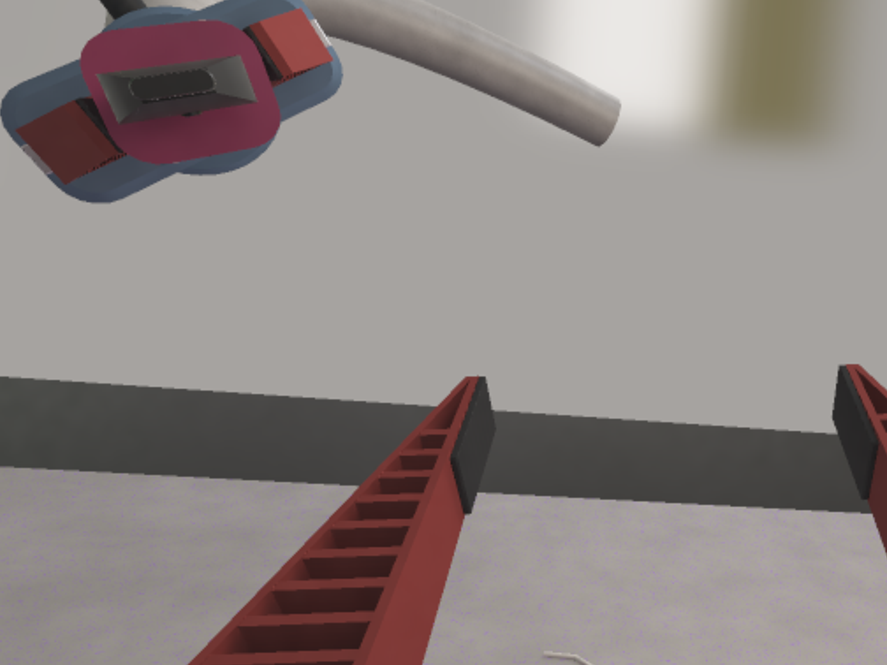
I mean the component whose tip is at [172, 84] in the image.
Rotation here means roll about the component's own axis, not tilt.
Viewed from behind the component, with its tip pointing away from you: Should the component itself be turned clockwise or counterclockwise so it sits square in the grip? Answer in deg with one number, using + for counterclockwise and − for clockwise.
-16

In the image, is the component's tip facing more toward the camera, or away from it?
Toward

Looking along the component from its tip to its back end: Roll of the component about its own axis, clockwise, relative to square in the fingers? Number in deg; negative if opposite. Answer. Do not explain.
16

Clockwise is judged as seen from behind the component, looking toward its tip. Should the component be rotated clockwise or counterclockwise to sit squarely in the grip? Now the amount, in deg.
16° clockwise

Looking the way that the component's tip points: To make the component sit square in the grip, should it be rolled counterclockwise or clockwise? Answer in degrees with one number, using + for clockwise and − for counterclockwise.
16
